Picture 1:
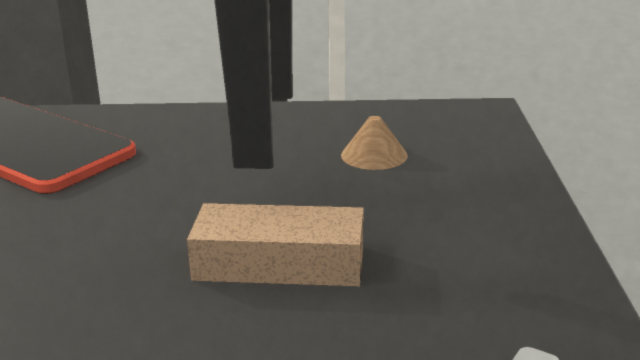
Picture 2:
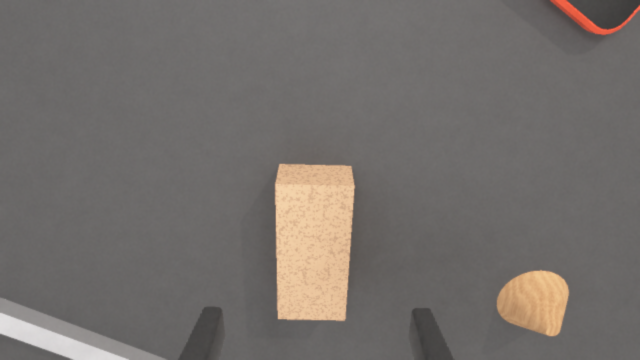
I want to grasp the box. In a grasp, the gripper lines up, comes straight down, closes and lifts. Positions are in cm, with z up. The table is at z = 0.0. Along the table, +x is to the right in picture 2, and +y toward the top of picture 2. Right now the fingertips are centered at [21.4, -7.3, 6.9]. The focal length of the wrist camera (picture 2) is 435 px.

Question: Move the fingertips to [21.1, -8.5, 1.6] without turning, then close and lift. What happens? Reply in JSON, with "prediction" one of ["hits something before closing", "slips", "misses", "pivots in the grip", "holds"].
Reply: {"prediction": "holds"}

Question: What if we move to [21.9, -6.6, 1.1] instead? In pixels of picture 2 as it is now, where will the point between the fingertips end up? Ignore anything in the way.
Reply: [327, 225]

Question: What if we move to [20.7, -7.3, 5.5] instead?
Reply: [300, 299]

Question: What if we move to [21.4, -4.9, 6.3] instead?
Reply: [316, 261]
